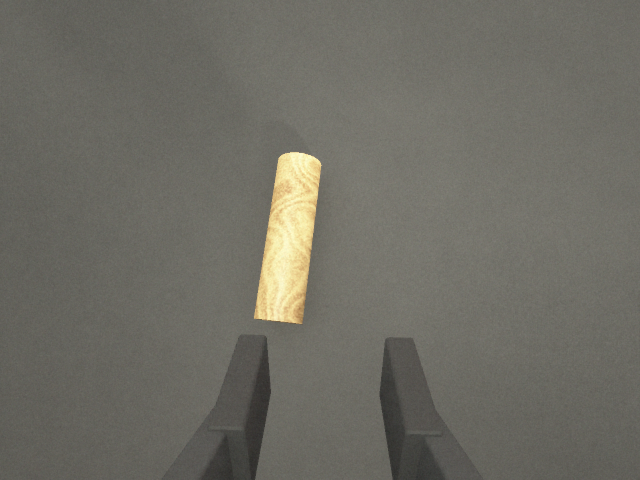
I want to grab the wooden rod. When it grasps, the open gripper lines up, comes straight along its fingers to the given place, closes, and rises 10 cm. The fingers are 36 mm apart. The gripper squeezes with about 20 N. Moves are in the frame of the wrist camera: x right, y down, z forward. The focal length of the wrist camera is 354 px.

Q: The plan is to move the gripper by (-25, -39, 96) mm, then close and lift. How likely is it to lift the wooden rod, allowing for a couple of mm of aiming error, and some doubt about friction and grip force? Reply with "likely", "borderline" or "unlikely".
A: unlikely
